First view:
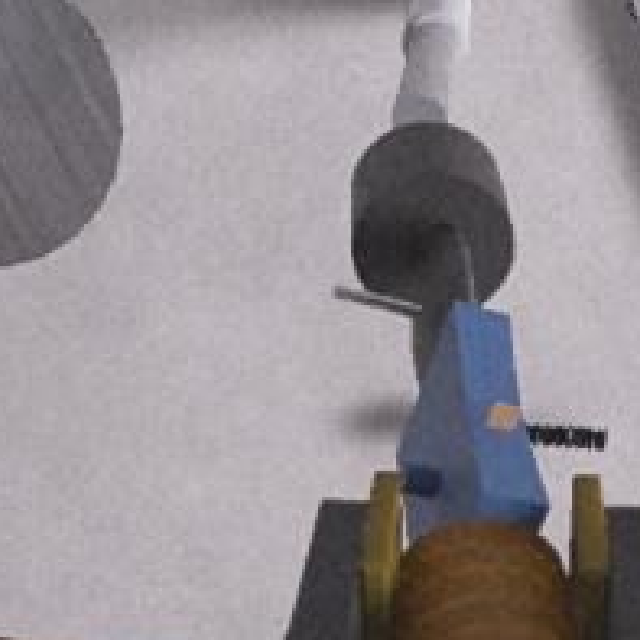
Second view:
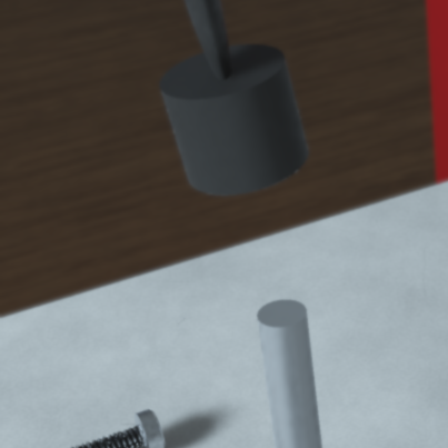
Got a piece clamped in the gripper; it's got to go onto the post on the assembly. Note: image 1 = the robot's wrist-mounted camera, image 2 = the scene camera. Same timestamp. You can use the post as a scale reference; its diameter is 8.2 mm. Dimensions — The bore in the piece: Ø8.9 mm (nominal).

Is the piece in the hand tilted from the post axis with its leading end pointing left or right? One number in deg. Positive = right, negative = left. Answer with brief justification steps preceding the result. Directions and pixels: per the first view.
Leading end at (426,190)
50 mm back along its center line: (454,410)
If it were straight, that would be at (399,371)
The difference has a component of 60.9 px right
At about 10.69 px/mm, that's 60.9 / 10.69 = 5.7 mm
Its back end leans asin(5.7 / 50) = 7° that way, so its leading end points left
Answer: -7
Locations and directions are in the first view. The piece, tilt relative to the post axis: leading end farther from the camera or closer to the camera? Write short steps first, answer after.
If it were straight, the piece would be seen about 20° from end-on
It's seen about 25° from end-on
Its back end leans 25 - 20 = 5° farther from the camera, so its leading end points closer to the camera
Answer: closer
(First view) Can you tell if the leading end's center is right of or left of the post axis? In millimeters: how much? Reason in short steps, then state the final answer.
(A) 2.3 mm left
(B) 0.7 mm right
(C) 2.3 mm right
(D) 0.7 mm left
Leading end at (426,190), post at (419,123)
Gap along the axis ≈ 28.7 mm
Pushed straight on, it lands at (435,123)
Its miss has a component of 16.2 px right
Scale that way ≈ 6.96 px/mm
Offset = 16.2 / 6.96 = 2.3 mm
Answer: C
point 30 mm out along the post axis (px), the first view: (406,193)
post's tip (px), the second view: (281,313)
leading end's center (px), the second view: (249,165)
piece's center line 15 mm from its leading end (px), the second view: (224,78)
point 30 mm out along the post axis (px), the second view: (261,153)
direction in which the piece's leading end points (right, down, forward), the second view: [0.15, 0.85, 0.51]
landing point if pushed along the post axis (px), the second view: (269,318)
